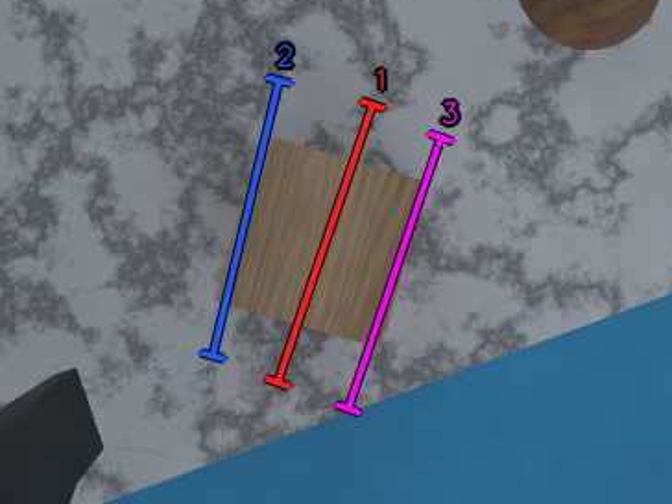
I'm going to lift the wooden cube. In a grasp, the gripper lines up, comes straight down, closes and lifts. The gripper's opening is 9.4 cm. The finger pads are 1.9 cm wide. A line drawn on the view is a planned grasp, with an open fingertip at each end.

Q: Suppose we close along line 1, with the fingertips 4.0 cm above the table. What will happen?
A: It's held firmly, and lifts cleanly.
